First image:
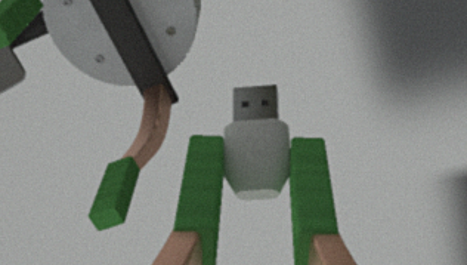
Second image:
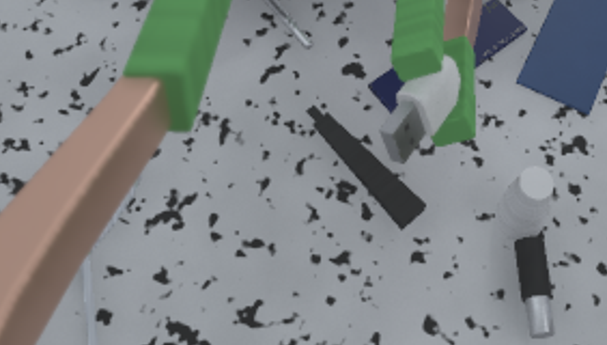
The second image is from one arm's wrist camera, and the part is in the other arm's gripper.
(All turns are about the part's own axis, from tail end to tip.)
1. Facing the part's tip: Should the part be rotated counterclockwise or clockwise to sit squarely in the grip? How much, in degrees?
counterclockwise, 7.4 degrees

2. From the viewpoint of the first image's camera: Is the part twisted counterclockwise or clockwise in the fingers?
counterclockwise
